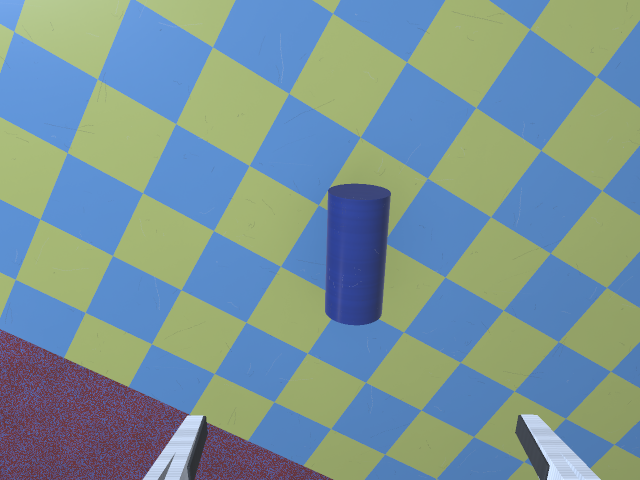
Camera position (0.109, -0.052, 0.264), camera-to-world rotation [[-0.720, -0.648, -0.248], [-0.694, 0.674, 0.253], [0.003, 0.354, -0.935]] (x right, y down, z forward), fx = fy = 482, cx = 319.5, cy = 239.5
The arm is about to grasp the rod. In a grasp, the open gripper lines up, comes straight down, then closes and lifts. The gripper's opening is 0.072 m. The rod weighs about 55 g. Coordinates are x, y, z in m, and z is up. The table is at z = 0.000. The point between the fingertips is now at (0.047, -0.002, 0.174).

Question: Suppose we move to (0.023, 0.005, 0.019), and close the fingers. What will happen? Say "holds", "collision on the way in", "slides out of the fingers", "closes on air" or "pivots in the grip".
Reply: holds

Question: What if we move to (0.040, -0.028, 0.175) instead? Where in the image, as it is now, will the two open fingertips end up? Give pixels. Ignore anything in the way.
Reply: (304, 374) and (630, 373)

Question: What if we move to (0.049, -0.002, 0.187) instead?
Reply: (185, 464) and (535, 463)

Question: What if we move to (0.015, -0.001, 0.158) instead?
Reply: (304, 448) and (561, 447)

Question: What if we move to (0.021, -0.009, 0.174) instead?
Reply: (308, 467) and (604, 466)
